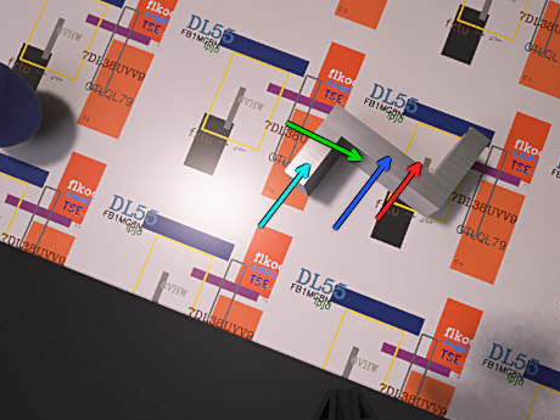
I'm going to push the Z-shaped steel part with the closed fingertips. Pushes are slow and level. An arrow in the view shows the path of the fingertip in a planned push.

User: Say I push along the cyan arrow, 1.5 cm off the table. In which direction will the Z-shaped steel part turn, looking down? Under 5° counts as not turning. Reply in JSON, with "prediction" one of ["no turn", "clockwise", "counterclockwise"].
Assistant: {"prediction": "clockwise"}
